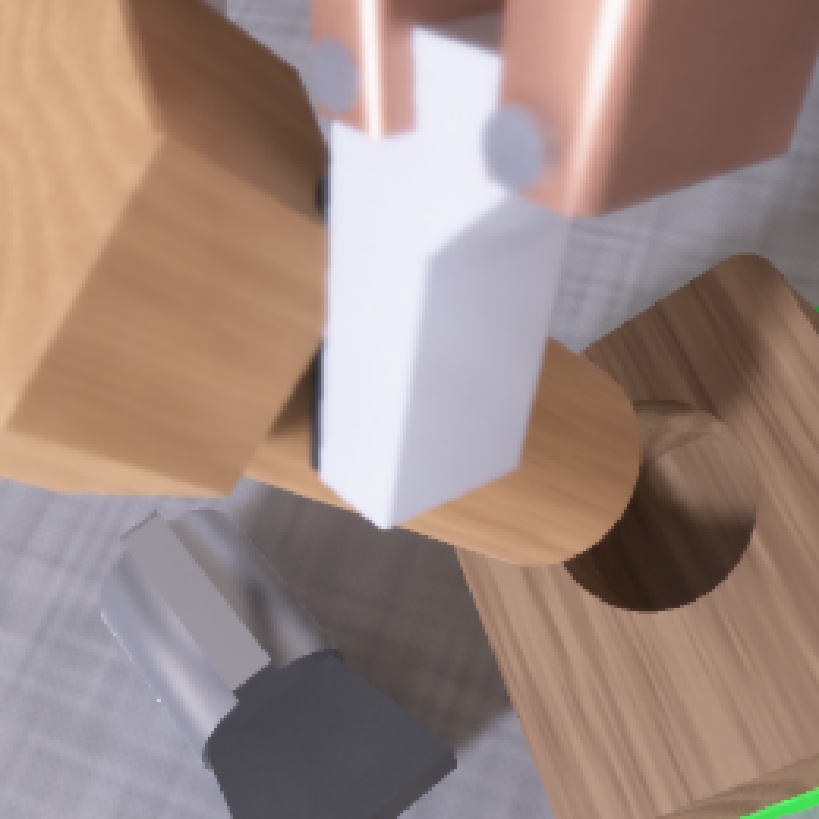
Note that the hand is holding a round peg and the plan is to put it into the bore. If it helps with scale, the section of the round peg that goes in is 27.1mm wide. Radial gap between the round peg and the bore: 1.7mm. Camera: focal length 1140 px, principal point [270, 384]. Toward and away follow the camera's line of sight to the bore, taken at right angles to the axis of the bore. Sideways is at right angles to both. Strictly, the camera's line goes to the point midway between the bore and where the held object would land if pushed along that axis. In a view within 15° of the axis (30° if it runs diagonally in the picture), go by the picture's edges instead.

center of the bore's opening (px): [646, 503]
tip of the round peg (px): [537, 458]
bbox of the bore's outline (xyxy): [548, 399, 757, 612]
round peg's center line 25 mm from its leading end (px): [426, 405]
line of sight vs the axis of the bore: 26°
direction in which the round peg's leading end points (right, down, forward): [0.65, 0.28, 0.71]
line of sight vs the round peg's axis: 32°
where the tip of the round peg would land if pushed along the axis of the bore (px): [630, 502]
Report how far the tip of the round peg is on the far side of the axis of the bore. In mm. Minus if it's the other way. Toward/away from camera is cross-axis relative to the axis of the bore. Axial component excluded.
2
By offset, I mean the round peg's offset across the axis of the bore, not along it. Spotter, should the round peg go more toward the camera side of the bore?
Yes
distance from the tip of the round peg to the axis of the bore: 2 mm
